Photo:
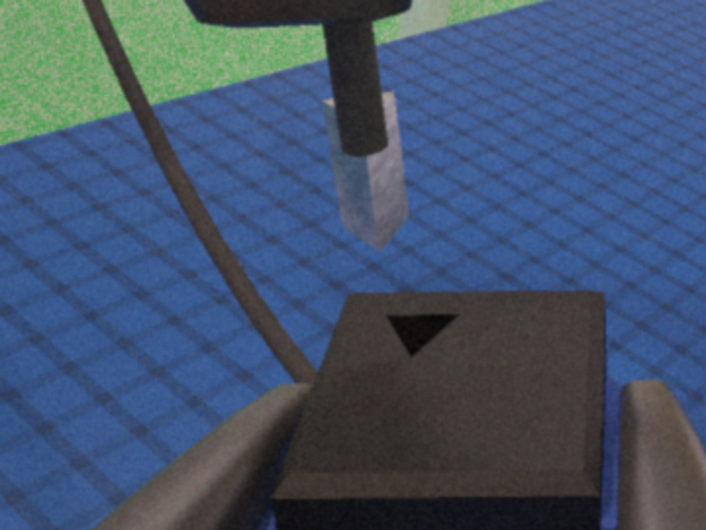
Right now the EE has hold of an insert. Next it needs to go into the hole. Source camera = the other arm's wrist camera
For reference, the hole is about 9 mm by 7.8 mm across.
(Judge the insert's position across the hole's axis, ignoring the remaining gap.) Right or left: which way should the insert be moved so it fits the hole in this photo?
right
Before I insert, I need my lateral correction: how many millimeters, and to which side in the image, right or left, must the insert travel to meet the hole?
3.2 mm, right
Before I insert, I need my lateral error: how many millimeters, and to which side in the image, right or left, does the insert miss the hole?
3.2 mm, left
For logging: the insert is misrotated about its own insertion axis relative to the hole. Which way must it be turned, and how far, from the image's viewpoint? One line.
clockwise 15.4 degrees
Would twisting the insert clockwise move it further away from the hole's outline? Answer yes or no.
No
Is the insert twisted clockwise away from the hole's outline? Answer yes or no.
No
